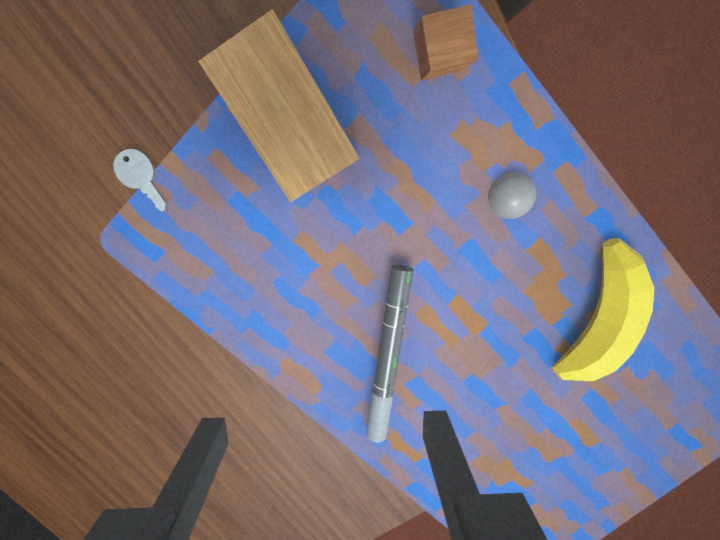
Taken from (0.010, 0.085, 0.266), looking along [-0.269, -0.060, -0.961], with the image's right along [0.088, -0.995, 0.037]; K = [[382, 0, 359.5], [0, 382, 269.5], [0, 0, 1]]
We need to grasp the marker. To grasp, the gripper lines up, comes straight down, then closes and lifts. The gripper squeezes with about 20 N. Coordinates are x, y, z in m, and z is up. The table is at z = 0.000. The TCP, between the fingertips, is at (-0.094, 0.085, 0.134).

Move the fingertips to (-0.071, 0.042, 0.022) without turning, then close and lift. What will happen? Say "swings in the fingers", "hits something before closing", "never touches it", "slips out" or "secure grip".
never touches it

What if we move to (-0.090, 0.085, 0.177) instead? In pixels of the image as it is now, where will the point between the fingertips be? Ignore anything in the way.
(319, 513)

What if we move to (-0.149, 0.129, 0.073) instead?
(251, 432)

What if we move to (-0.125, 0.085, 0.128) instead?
(322, 476)

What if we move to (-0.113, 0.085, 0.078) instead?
(328, 388)

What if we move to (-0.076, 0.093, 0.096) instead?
(316, 342)

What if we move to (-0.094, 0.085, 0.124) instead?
(326, 411)

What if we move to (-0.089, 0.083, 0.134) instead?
(330, 415)

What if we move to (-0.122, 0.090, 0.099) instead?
(316, 427)
